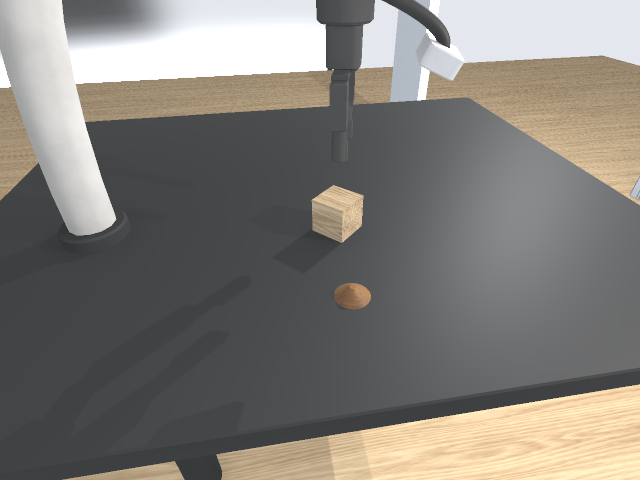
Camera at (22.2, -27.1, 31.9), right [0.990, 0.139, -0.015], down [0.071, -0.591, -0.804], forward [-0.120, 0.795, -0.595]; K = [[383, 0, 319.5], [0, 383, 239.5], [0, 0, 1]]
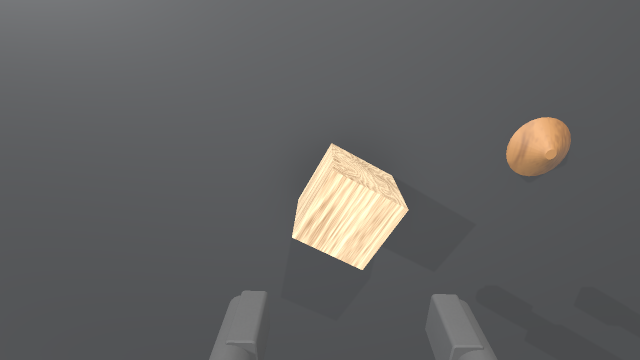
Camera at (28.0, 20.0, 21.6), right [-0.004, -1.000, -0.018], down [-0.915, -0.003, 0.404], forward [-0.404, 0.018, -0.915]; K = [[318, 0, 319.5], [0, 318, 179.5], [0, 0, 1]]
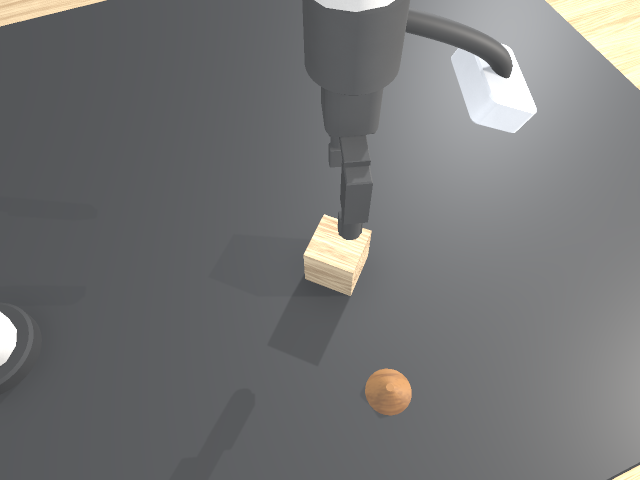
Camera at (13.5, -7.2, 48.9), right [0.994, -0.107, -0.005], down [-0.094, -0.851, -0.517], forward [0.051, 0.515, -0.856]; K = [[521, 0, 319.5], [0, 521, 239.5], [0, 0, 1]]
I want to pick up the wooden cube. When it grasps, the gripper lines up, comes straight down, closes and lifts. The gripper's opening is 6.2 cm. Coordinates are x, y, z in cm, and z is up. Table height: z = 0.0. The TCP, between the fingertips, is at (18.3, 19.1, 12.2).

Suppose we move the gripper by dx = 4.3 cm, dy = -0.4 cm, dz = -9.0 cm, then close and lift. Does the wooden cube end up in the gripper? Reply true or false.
false
